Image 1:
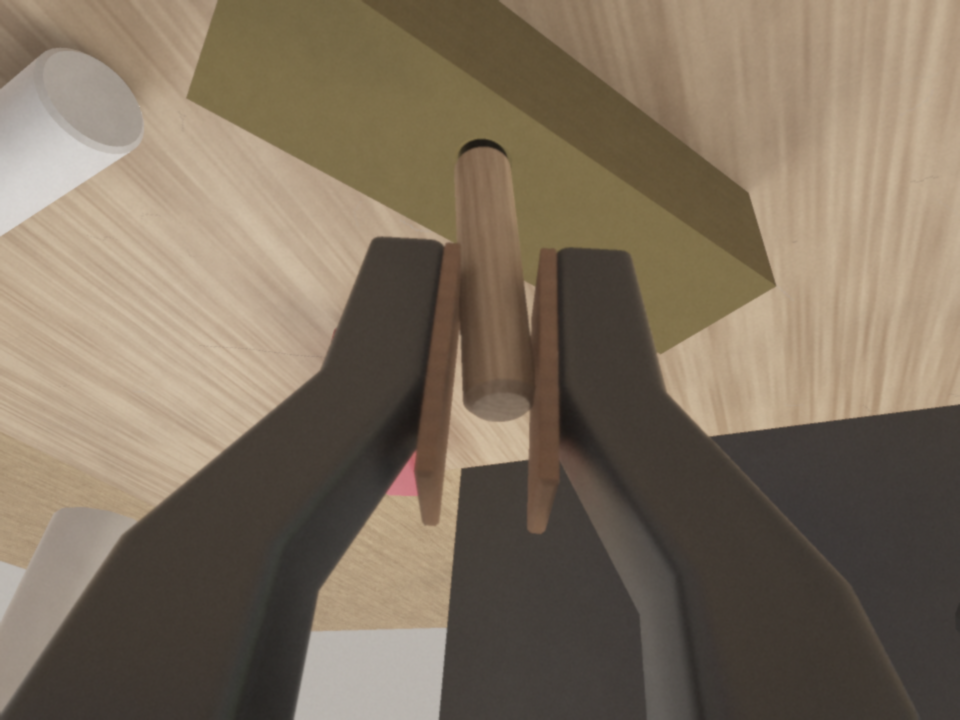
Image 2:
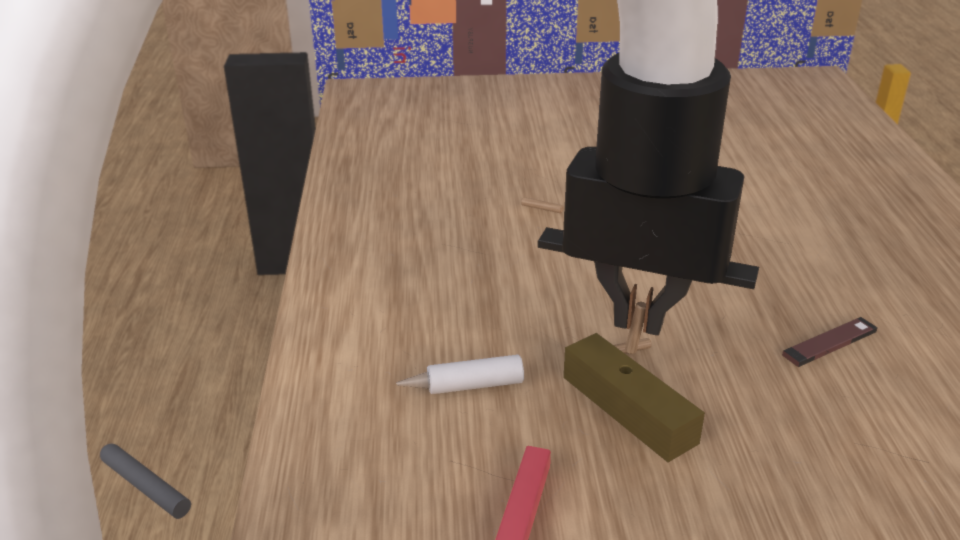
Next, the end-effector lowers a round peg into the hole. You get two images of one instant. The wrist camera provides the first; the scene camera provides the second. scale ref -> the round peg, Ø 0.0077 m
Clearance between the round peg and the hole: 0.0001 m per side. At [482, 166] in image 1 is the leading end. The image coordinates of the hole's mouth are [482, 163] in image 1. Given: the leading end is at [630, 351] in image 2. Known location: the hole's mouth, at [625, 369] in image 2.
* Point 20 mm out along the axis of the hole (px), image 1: [473, 253]
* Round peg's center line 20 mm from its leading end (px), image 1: [490, 272]
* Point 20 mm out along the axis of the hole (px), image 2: [628, 345]
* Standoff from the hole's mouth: 10.3 mm
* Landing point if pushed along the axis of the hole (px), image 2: [629, 363]
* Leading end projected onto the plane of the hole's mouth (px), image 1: [486, 123]

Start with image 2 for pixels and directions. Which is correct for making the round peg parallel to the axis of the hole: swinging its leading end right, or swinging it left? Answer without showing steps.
Right

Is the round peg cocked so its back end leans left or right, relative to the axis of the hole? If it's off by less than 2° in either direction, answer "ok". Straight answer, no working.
Right

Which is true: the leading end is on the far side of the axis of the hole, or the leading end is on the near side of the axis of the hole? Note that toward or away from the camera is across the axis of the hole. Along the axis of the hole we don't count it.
Far side

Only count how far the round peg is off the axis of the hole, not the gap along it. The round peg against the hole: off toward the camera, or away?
away

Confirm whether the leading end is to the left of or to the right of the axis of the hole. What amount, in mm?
1.6 mm right

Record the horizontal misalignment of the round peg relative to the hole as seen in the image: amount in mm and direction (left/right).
1.6 mm right

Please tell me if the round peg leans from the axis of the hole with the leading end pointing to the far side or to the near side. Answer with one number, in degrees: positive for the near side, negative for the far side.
-1.0

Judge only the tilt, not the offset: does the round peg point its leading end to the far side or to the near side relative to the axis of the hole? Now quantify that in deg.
1.0° to the far side

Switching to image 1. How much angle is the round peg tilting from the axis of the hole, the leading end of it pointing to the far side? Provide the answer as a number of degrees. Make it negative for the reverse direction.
0.5

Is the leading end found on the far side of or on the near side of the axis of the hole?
Near side

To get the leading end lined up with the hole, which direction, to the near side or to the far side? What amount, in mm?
7.1 mm to the far side
